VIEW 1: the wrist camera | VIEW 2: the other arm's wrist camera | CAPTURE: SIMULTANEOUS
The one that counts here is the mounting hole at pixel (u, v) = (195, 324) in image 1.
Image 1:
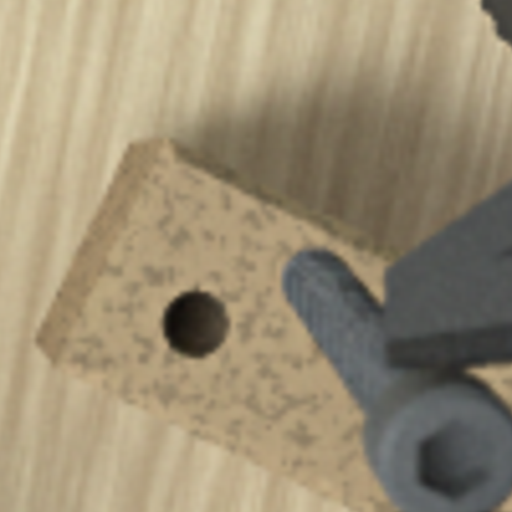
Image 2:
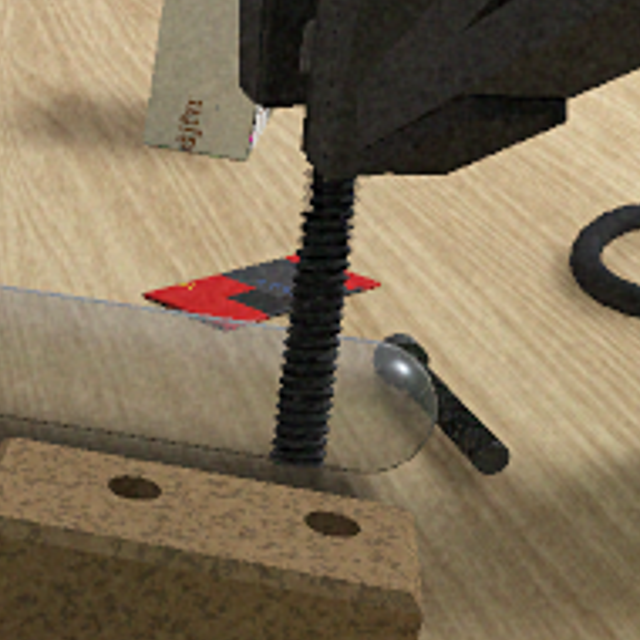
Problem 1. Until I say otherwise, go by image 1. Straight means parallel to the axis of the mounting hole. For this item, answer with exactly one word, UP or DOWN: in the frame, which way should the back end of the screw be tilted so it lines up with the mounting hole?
UP

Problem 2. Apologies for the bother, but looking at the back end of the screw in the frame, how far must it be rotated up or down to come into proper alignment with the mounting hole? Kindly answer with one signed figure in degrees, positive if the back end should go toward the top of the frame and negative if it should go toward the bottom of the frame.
+11°

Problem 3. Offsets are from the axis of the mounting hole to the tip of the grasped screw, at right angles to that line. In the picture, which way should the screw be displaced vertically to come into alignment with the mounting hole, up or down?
Down

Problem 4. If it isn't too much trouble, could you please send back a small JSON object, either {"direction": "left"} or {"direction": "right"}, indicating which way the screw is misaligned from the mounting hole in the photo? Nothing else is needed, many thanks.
{"direction": "right"}
